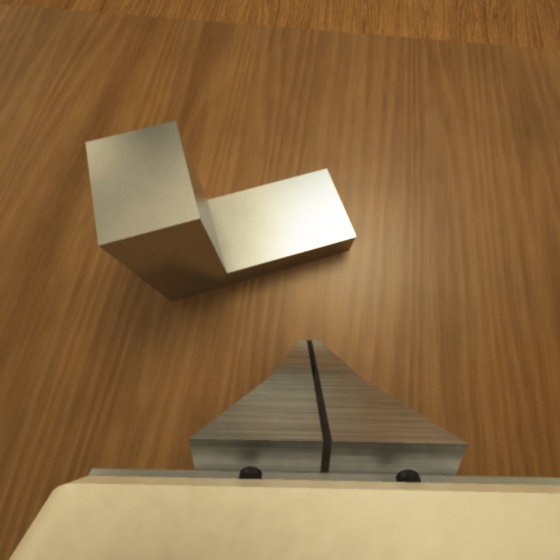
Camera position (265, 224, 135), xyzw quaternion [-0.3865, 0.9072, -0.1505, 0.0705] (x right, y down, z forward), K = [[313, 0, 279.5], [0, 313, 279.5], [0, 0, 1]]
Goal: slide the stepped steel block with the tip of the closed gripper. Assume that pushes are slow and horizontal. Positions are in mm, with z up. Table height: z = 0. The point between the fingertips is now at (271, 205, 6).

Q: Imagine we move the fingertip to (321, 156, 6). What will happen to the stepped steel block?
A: It slides, and turns counterclockwise by about 20° (seen from above).

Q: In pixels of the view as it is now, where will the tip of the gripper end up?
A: (306, 196)

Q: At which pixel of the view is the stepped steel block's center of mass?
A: (213, 226)
